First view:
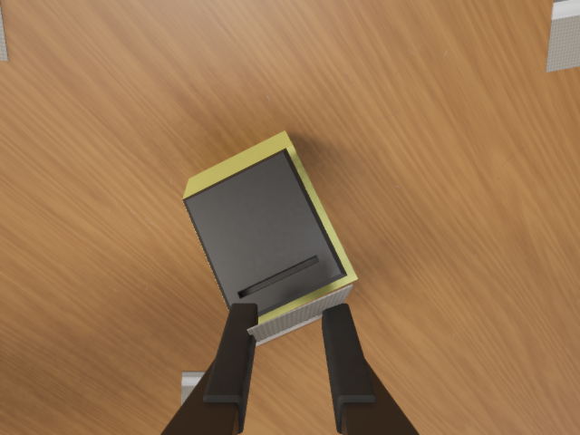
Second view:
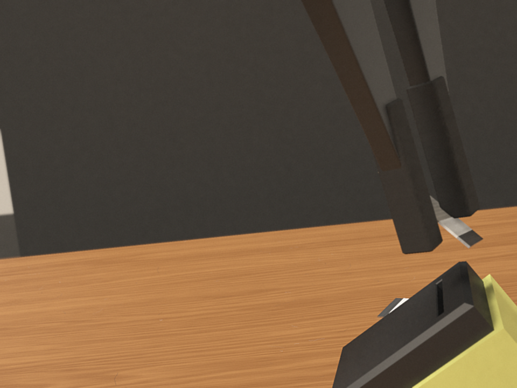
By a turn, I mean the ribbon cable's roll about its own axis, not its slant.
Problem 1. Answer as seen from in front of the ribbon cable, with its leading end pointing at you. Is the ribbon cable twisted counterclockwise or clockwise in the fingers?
clockwise

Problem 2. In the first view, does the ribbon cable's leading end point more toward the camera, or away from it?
away

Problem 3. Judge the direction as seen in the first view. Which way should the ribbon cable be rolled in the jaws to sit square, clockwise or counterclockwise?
clockwise

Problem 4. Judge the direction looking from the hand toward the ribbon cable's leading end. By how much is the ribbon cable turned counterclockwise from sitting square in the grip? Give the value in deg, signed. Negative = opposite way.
23

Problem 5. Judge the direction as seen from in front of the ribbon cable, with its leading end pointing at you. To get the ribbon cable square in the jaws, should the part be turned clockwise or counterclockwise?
counterclockwise
